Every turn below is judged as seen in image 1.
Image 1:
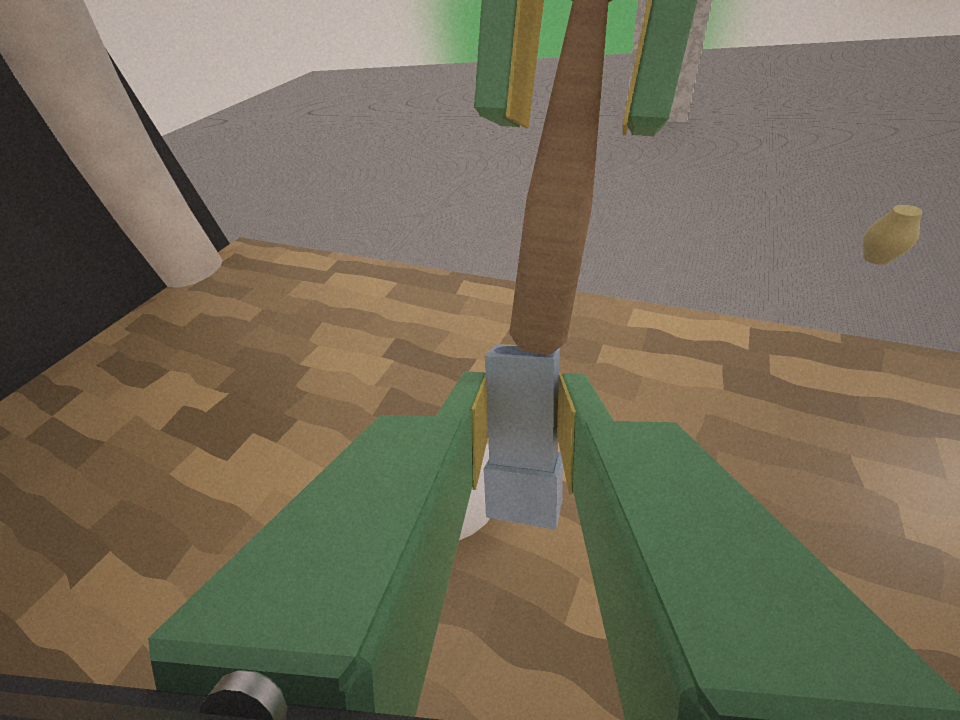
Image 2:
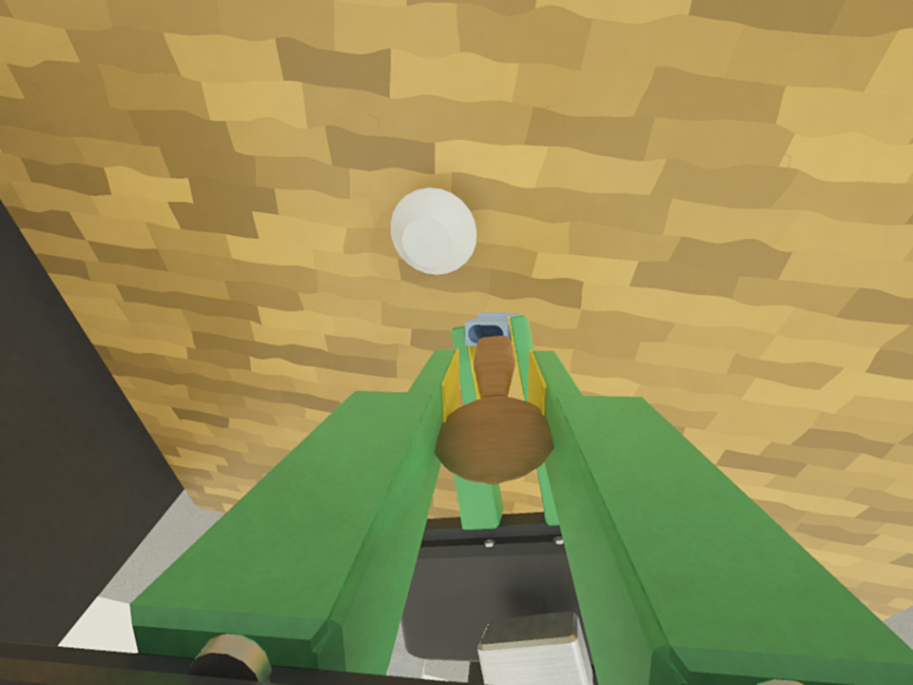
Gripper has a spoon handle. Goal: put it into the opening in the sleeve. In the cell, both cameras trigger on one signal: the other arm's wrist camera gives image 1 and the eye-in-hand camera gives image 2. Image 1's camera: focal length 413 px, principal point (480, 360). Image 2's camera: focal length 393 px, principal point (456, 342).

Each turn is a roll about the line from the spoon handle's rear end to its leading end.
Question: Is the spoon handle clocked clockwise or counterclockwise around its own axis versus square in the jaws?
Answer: Counterclockwise
